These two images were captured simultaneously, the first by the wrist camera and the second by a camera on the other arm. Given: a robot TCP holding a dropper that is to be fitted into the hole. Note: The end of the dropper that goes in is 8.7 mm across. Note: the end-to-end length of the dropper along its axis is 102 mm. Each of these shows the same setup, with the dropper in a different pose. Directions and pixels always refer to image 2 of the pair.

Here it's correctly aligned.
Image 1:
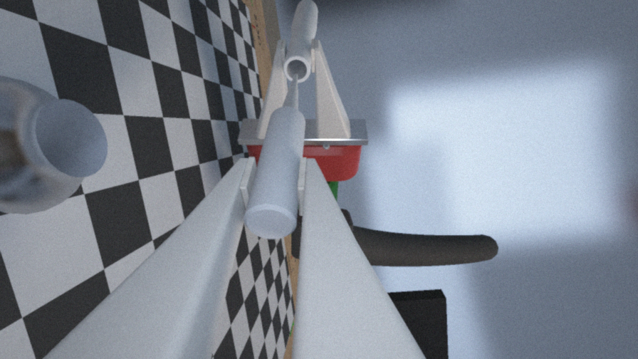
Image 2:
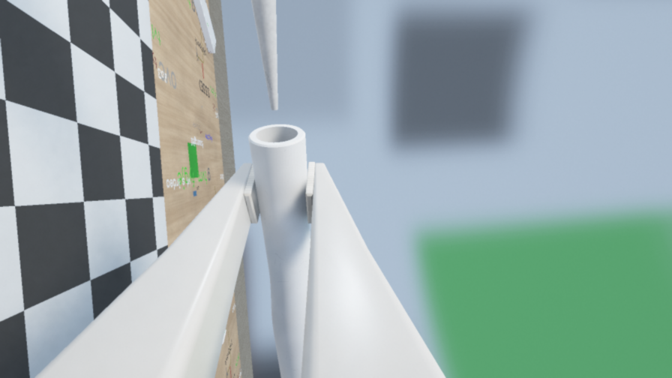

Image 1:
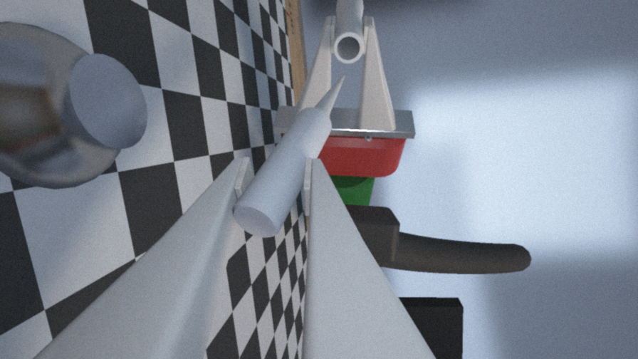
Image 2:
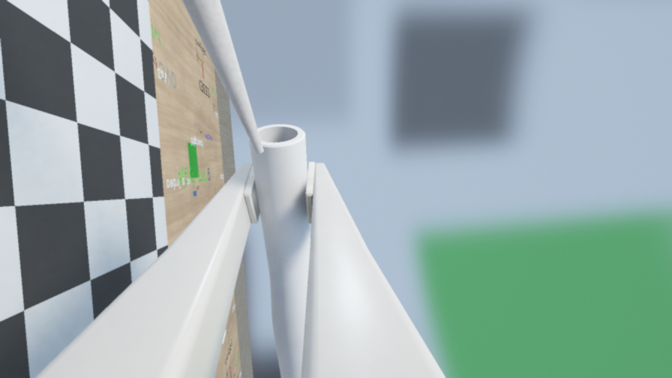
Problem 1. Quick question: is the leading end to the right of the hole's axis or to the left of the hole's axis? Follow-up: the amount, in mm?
left, 5 mm

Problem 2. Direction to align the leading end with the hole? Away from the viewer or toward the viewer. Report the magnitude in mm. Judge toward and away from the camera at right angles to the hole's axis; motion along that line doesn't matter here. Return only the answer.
away, 13 mm

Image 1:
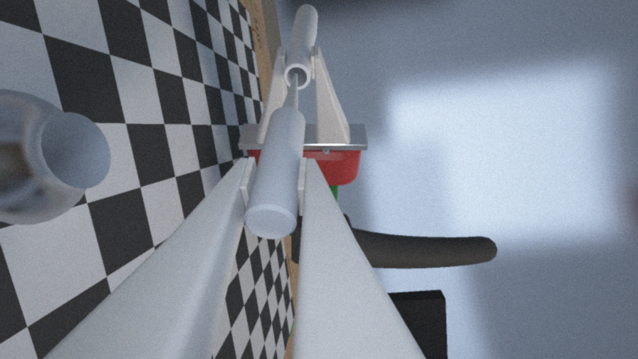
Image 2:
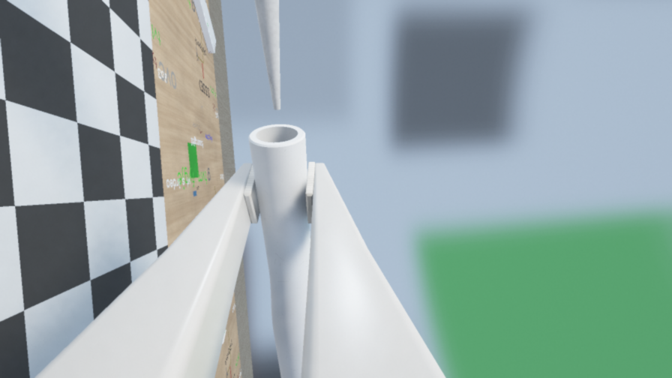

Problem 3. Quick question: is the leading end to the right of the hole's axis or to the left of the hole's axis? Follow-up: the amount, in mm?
right, 1 mm

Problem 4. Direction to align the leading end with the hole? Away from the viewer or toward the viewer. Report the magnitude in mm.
toward, 4 mm

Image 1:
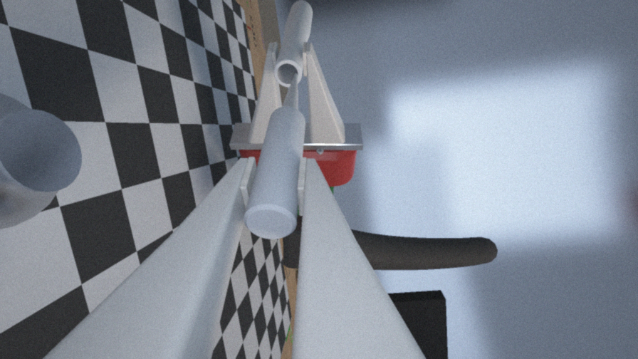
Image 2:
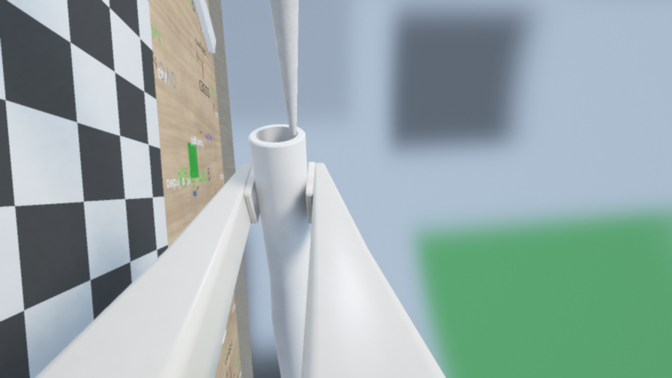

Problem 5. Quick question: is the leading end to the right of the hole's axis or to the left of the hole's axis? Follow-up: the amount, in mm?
right, 4 mm

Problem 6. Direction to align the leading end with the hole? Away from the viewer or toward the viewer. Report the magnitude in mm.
away, 1 mm

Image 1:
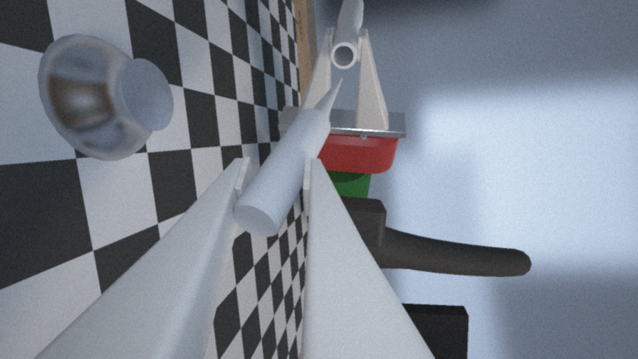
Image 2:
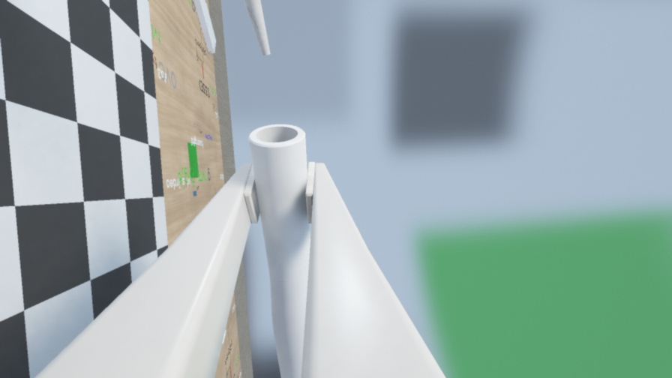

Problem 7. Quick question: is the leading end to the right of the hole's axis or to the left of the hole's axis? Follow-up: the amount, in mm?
left, 1 mm

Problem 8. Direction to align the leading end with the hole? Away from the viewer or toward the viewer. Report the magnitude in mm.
away, 5 mm

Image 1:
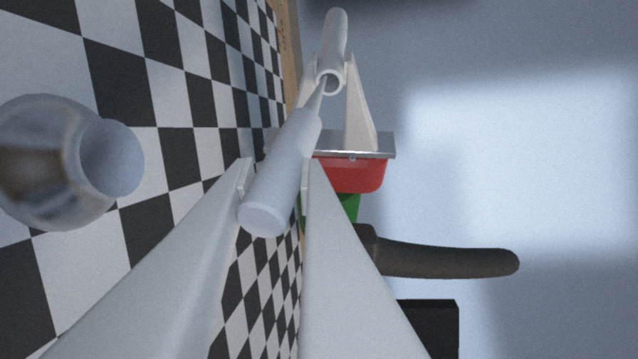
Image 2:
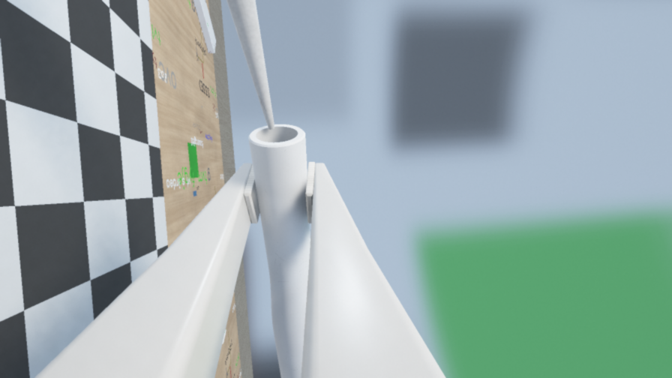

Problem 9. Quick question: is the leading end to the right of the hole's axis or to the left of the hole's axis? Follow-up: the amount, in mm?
left, 1 mm

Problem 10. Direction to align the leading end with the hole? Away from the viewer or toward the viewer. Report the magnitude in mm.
toward, 4 mm
